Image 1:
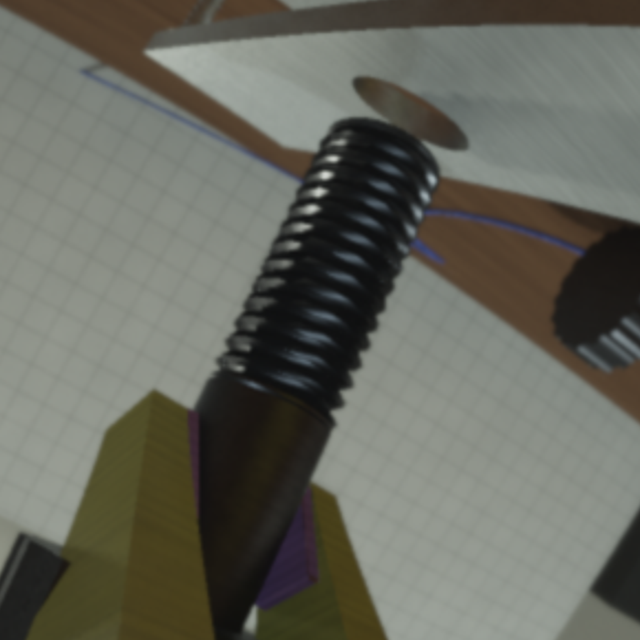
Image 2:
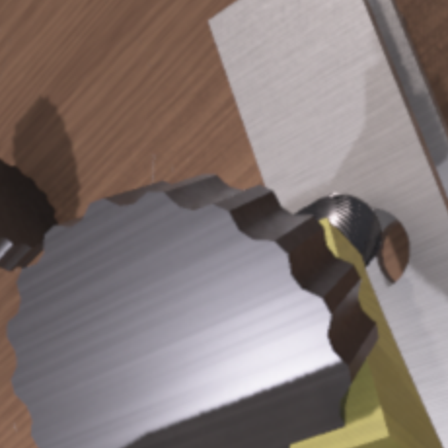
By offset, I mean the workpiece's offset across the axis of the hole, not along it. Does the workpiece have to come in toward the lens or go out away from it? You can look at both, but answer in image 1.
in

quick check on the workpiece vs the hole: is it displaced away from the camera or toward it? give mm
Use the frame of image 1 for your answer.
away from the camera, 6.0 mm

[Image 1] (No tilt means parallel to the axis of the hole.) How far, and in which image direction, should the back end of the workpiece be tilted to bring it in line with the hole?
5° to the left

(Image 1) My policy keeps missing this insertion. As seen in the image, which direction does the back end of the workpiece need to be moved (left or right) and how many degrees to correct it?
Left, 5 degrees

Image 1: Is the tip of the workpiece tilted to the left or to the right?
The tip is tilted to the left.

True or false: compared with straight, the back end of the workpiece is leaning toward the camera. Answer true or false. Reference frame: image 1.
true

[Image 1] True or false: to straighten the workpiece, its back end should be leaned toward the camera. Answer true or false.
false
